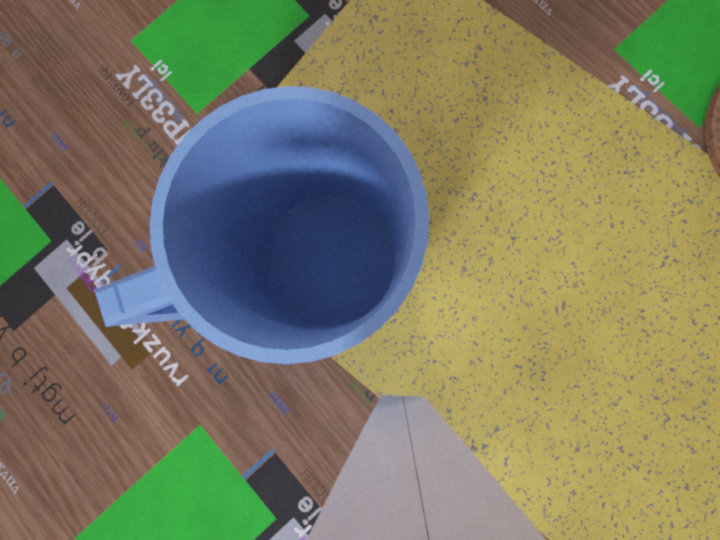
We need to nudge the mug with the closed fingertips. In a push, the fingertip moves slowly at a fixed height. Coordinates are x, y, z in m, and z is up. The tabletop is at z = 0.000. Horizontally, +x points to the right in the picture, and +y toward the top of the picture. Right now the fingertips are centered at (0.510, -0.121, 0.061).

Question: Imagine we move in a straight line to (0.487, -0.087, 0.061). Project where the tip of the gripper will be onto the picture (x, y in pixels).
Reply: (331, 303)

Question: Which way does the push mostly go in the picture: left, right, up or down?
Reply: up

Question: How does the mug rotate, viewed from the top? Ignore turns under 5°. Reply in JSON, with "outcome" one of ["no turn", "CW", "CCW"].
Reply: {"outcome": "no turn"}

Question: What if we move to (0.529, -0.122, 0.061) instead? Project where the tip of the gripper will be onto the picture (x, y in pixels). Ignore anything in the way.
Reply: (459, 411)

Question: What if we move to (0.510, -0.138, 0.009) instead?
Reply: (393, 410)

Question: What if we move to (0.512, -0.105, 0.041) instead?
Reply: (402, 348)

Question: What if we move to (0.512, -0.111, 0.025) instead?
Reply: (398, 357)

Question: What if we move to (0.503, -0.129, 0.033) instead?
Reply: (379, 407)

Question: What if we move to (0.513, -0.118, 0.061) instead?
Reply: (410, 396)

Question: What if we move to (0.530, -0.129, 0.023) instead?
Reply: (440, 401)
